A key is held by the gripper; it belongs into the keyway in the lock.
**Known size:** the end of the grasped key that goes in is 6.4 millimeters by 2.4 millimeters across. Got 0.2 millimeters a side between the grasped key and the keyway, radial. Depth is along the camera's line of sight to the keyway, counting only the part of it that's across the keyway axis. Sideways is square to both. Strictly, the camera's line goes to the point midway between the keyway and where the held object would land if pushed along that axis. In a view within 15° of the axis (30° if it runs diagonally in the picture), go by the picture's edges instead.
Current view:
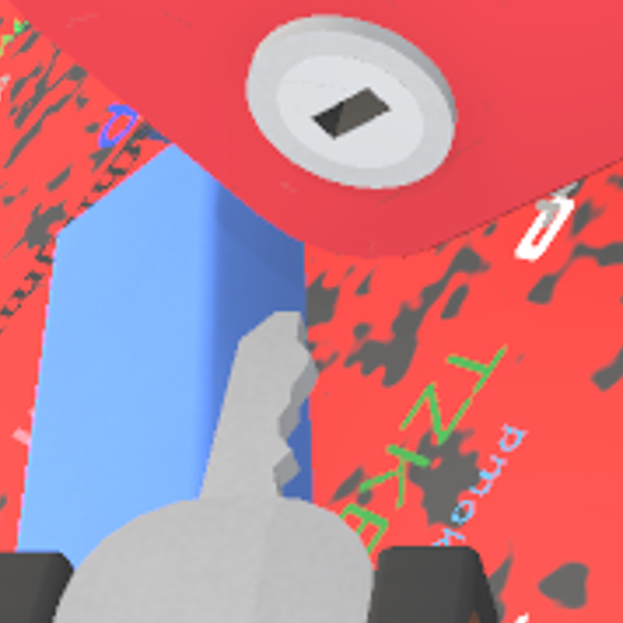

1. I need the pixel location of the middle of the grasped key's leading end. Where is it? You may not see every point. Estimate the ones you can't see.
(291, 322)

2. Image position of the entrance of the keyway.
(351, 113)

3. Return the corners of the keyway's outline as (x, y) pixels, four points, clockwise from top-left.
(310, 117), (368, 86), (391, 109), (334, 139)

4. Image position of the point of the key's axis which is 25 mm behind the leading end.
(231, 581)

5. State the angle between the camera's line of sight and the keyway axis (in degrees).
44°

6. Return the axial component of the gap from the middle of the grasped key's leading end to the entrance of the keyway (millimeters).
23.7 mm

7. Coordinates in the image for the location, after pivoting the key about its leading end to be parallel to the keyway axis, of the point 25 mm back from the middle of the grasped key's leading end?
(222, 589)

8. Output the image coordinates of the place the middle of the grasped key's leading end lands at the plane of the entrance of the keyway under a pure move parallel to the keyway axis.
(345, 117)

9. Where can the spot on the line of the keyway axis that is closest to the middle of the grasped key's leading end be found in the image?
(297, 319)

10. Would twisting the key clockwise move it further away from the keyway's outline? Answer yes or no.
Yes

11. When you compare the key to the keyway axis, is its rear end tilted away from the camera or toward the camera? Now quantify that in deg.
toward, 3°

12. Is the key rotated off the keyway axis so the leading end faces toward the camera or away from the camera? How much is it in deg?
away, 3°
